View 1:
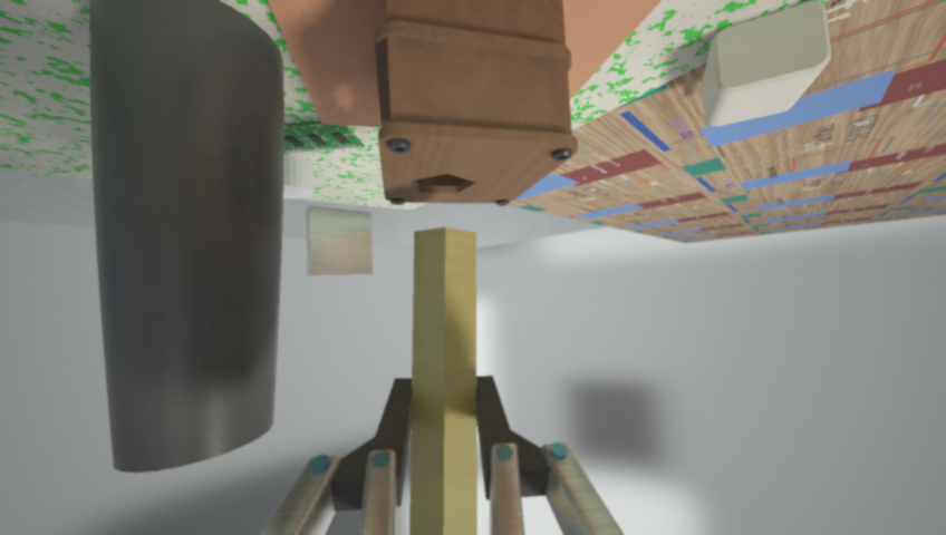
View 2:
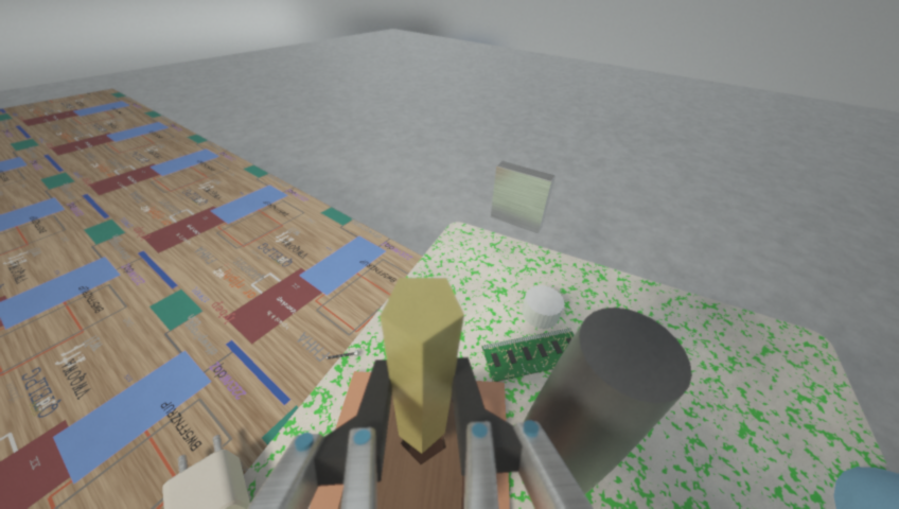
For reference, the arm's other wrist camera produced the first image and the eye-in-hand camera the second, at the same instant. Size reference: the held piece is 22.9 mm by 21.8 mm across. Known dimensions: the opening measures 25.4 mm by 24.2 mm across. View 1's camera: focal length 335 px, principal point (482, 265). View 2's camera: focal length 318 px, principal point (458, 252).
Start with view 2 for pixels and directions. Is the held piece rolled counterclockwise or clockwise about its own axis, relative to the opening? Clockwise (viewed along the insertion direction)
Counterclockwise
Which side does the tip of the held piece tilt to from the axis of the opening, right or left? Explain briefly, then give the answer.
Tip at (422, 426)
50 mm back along its center line: (422, 385)
If it were straight, that would be at (415, 381)
The difference has a component of 6.0 px right
At about 2.52 px/mm, that's 6.0 / 2.52 = 2.4 mm
Its tail end leans asin(2.4 / 50) = 3° that way, so its tip points left
Answer: Left
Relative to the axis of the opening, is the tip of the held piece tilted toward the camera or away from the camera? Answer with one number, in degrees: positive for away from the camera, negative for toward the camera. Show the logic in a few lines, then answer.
Tip at (422, 426)
50 mm back along its center line: (422, 385)
If it were straight, that would be at (415, 381)
The difference has a component of 5.5 px toward the camera
At about 2.39 px/mm, that's 5.5 / 2.39 = 2.3 mm
Its tail end leans asin(2.3 / 50) = 3° that way, so its tip points away from the camera
Answer: 3
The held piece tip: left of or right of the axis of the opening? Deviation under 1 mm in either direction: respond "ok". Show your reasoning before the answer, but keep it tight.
Tip at (422, 426), opening at (424, 437)
Gap along the axis ≈ 19.1 mm
Pushed straight in, it lands at (423, 439)
Its miss has a component of 0.7 px left
Scale that way ≈ 1.84 px/mm
Offset = 0.7 / 1.84 = 0.4 mm
Answer: ok
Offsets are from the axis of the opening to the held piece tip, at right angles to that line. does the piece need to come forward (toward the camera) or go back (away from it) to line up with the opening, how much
back, 0.8 mm
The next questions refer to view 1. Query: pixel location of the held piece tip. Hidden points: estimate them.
(445, 233)
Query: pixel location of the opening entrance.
(442, 185)
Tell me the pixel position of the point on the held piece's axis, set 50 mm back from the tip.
(444, 368)
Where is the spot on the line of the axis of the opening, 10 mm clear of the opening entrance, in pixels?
(443, 210)
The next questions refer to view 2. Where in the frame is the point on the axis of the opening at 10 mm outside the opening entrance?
(423, 430)
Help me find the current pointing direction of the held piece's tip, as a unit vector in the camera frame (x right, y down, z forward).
[-0.08, 0.71, 0.70]
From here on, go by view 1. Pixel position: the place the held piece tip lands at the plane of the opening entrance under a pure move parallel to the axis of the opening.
(443, 184)
